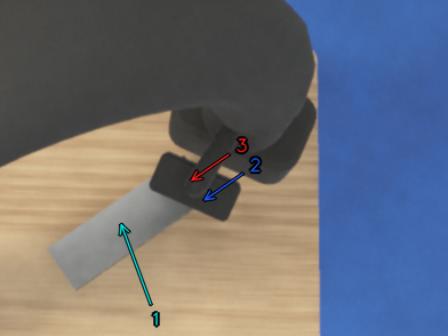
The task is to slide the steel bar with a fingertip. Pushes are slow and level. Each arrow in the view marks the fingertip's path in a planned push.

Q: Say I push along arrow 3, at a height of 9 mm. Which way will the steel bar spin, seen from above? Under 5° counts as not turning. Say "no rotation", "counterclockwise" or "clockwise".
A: no rotation
